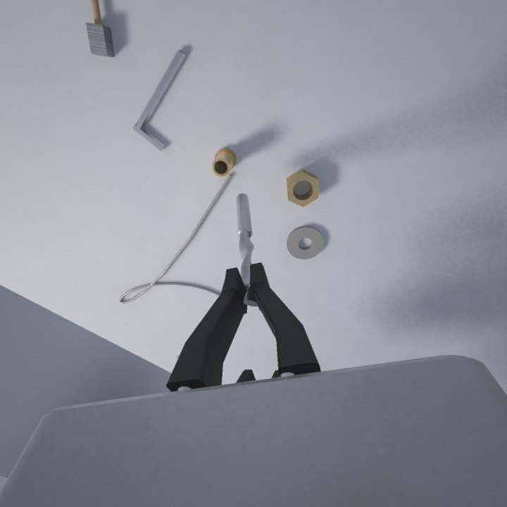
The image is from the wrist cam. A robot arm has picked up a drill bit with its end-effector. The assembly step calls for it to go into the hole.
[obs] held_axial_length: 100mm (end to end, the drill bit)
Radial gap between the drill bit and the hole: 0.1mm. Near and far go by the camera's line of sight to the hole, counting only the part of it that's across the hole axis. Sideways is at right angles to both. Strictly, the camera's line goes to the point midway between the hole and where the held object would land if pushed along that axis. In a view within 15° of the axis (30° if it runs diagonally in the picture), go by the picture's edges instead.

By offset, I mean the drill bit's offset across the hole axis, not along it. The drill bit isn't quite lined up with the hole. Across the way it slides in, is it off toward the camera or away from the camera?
away
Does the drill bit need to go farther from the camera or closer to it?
Closer to the camera, by 15.0 mm.
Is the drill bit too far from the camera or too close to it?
Too far from the camera, by 15.0 mm.
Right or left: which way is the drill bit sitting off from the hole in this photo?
right
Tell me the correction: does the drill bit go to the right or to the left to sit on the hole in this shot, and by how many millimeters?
To the left, 22.6 millimeters
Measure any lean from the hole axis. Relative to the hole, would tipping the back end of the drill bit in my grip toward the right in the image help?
No
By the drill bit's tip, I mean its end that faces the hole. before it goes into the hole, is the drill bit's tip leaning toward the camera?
yes
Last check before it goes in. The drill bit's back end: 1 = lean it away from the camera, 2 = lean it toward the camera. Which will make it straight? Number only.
2
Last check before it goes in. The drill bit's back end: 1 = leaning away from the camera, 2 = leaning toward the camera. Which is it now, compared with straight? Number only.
1
